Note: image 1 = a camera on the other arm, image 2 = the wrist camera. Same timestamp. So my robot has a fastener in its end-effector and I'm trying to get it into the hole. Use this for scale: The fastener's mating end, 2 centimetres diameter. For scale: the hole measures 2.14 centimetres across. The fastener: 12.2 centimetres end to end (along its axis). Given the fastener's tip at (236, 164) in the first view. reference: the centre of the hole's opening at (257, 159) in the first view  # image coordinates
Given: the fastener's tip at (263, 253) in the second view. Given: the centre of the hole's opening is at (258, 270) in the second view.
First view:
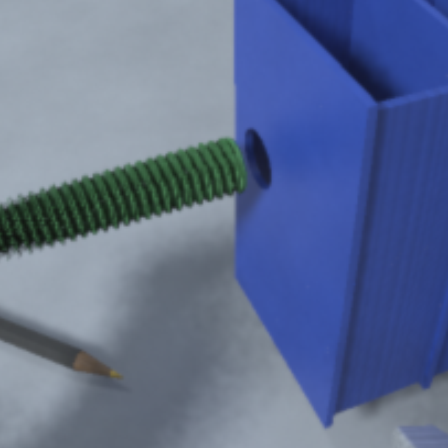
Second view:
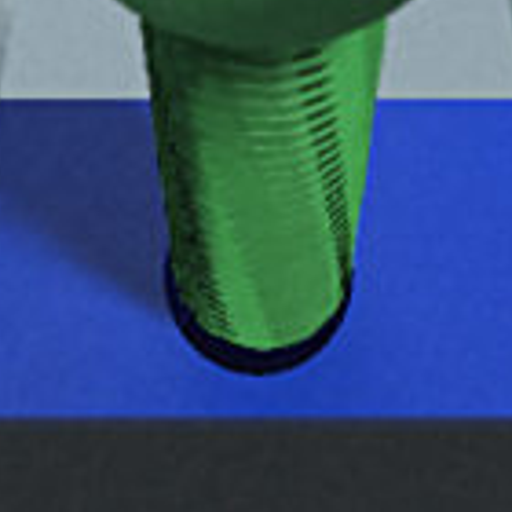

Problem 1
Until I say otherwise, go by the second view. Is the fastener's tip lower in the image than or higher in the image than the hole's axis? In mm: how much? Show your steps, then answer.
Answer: Tip at (263, 253), hole at (258, 270)
Gap along the axis ≈ 7.9 mm
Pushed straight in, it lands at (263, 272)
Its miss has a component of 2.0 px down in the image
Scale that way ≈ 9.6 px/mm
Offset = 2.0 / 9.6 = 0.2 mm
Answer: Lower, 0.2 mm
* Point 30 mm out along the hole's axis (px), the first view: (173, 182)
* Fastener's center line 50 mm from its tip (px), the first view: (91, 205)
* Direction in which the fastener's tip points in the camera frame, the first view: [0.94, -0.28, 0.21]
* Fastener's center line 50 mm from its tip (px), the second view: (263, 100)
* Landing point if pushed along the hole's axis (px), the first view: (258, 158)
